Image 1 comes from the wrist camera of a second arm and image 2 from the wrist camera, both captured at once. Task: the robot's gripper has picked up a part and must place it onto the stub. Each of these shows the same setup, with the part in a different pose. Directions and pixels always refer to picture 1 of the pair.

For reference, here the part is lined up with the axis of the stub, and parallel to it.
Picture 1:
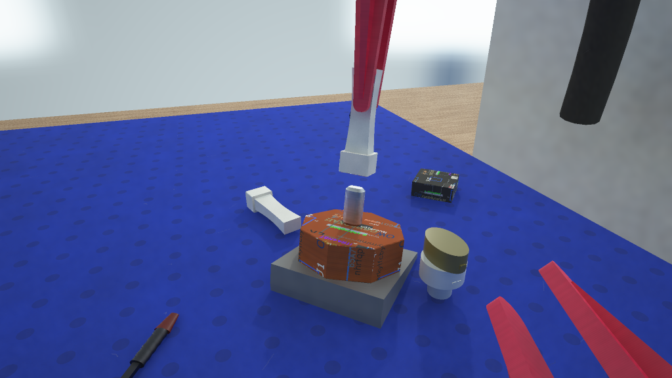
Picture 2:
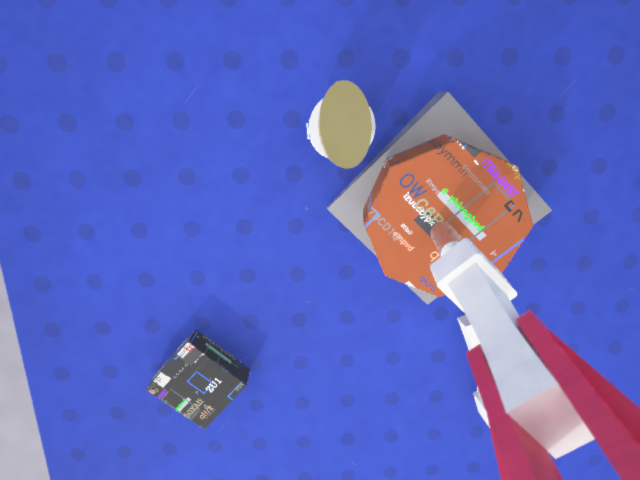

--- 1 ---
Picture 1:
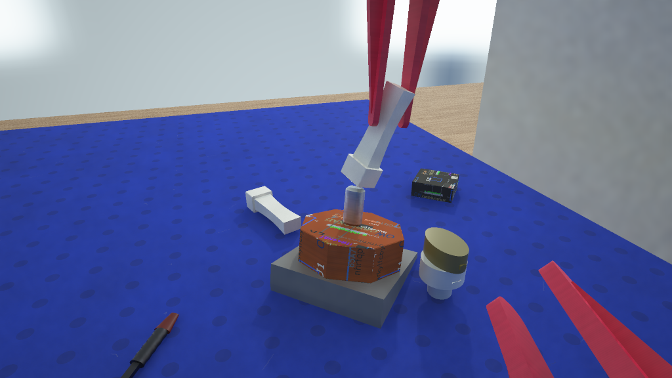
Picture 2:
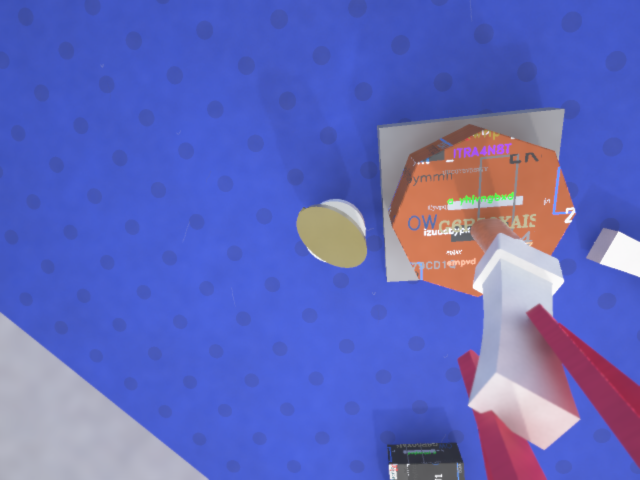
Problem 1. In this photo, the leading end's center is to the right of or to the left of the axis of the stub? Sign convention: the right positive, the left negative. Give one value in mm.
+0.6
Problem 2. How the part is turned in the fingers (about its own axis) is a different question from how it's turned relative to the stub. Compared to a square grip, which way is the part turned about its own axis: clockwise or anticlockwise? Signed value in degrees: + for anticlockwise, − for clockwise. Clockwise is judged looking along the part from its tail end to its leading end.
+22.7
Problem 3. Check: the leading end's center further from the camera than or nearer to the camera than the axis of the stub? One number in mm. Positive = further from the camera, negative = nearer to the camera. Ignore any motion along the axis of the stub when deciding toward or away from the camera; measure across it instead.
+1.8
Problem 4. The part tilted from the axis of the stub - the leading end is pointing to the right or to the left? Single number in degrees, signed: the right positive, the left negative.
-18.3
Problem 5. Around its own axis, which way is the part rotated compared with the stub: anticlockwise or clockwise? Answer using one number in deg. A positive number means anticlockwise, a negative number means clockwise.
-25.8

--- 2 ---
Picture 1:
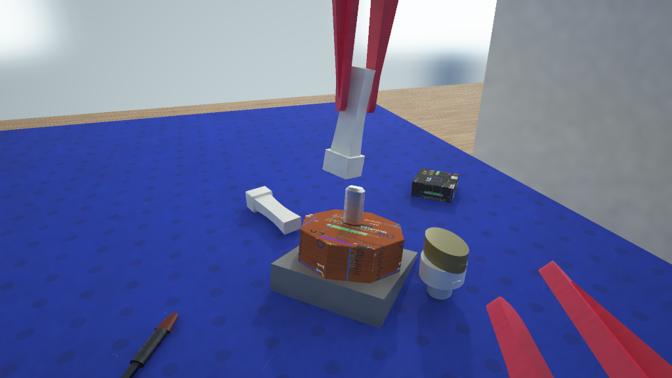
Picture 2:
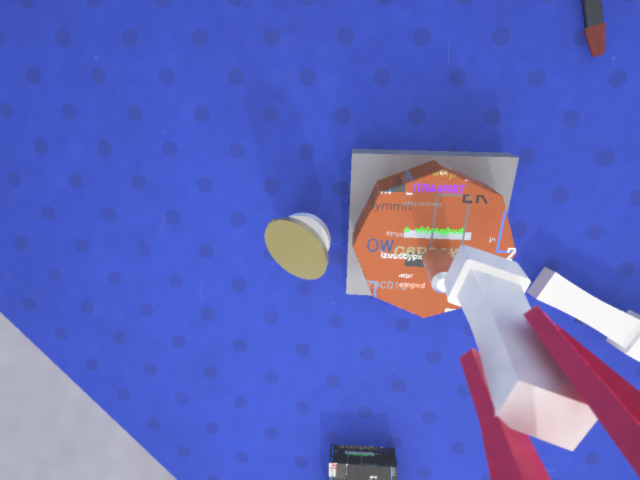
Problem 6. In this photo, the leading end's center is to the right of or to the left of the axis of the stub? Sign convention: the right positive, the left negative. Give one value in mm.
-10.5
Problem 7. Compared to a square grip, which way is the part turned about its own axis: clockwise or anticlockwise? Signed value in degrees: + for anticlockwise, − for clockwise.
+27.8
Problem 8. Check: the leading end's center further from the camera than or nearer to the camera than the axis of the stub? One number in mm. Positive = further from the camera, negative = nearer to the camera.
-8.0
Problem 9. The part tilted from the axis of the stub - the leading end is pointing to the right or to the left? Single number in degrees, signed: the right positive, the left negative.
-5.0
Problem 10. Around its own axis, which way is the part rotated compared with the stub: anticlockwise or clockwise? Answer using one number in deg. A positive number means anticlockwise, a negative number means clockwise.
-15.2

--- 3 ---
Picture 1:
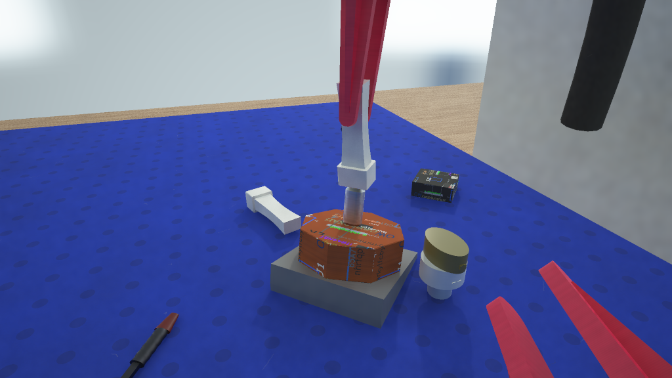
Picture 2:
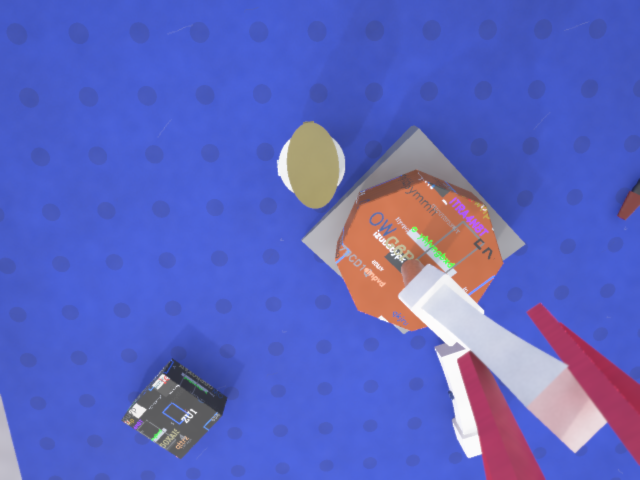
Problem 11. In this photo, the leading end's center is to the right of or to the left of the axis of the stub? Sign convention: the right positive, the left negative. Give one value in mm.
+0.6
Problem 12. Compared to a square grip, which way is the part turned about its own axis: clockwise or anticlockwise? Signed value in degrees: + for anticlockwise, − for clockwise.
-0.2
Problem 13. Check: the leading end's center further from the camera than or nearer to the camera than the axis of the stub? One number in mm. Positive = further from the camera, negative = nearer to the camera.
-5.0
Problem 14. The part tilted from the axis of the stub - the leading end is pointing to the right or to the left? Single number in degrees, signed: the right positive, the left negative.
+7.0
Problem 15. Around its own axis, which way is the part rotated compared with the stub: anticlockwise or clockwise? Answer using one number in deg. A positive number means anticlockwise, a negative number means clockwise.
0.0

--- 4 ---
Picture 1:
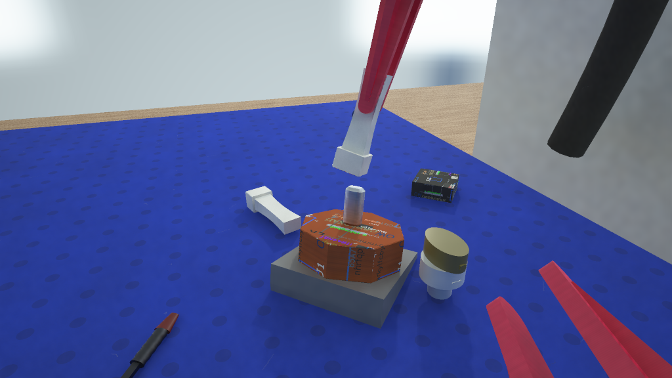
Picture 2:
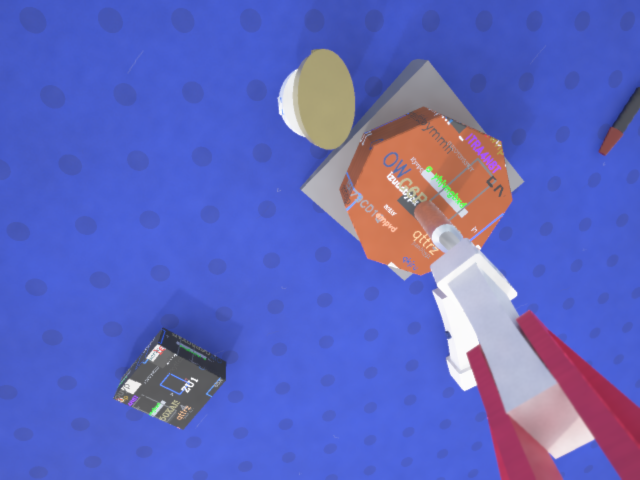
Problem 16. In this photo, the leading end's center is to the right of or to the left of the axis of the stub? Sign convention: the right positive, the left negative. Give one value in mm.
-5.4
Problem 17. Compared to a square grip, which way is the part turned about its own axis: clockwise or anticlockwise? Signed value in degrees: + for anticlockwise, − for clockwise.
0.0
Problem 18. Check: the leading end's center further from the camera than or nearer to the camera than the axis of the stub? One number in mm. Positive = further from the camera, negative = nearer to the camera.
+5.1
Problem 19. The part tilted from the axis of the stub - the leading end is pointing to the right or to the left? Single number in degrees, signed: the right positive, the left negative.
-10.6
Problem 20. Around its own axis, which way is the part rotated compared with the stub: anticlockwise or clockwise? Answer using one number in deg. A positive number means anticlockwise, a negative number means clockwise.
+0.5
